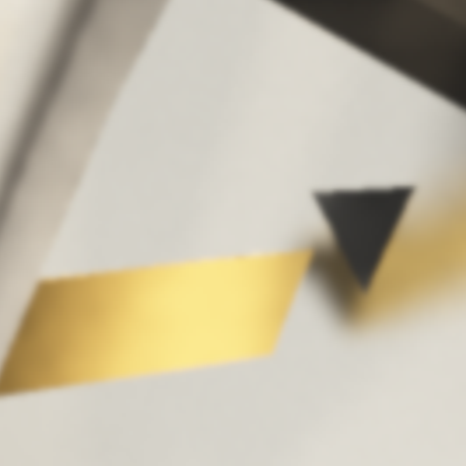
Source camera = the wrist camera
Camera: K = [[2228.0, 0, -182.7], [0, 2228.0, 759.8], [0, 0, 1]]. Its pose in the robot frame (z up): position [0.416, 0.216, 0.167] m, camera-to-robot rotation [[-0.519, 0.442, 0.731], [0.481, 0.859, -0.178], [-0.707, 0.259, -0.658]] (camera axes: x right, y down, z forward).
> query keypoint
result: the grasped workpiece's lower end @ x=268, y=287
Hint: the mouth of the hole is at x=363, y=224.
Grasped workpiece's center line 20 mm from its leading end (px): x=87, y=310
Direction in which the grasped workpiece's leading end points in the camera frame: [0.75, -0.21, 0.62]
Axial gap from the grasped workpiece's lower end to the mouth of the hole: 4.9 mm
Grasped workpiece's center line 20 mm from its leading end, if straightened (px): x=102, y=322
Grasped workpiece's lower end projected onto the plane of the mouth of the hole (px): x=305, y=279
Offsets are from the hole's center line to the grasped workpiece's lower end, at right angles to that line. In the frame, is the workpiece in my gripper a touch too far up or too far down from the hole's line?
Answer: down
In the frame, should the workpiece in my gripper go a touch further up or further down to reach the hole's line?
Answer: up
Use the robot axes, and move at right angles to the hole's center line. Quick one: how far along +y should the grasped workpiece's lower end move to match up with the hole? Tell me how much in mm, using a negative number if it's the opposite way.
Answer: -0.2
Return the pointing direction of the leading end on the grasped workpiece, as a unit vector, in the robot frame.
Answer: [-0.03, 0.07, -1.00]
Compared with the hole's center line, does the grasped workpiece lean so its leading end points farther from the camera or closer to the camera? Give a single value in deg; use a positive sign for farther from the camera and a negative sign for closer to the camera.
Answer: -3
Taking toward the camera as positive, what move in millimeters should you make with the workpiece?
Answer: 5.7 mm
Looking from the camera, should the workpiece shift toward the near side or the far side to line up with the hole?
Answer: Near side
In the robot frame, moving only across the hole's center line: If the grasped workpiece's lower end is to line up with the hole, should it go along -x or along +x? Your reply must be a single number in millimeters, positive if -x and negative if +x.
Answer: +6.5
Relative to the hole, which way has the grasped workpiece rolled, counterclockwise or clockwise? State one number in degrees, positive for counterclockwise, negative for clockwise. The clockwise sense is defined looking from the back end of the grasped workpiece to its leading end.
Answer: +3
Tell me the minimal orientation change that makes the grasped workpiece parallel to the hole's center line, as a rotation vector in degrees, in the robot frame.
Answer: [-4, -2, 0]
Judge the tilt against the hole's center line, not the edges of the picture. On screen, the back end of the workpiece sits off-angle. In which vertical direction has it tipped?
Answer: Up
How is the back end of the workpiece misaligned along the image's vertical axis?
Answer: Tilted up
